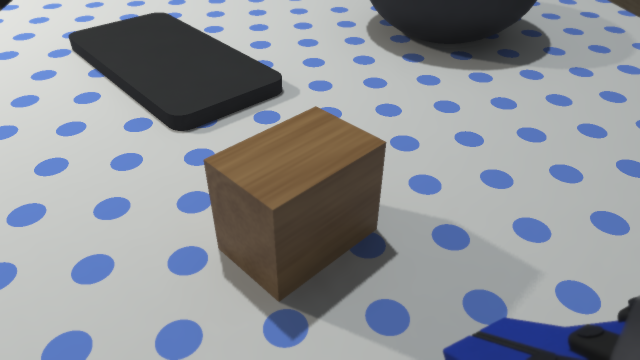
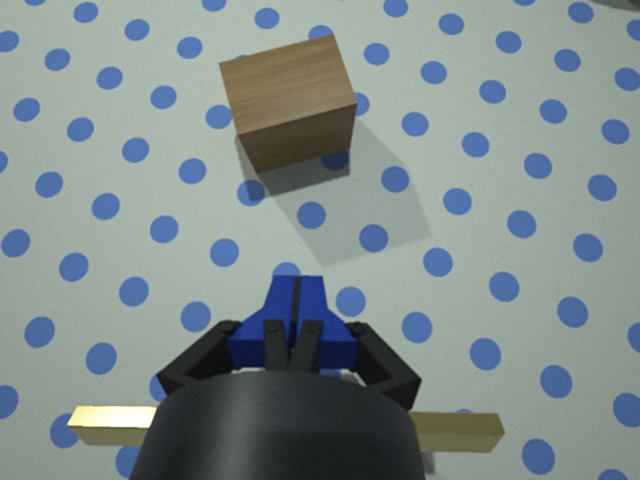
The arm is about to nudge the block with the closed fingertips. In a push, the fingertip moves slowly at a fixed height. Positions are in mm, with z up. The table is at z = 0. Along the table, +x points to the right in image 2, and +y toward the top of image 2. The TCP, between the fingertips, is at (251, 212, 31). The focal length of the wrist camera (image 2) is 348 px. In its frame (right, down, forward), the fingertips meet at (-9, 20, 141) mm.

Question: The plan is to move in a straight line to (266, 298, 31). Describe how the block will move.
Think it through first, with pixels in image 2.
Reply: The push goes from (298, 289) to (333, 99).
In image 2, it goes mostly up.
The center of mass is at (291, 110). Projected to the push's height, it's at (289, 97).
The push's line passes right of the center of mass.
Pushing up, right of the center of mass, turns it counterclockwise.
Answer: It slides, and turns counterclockwise by about 30° (seen from above).
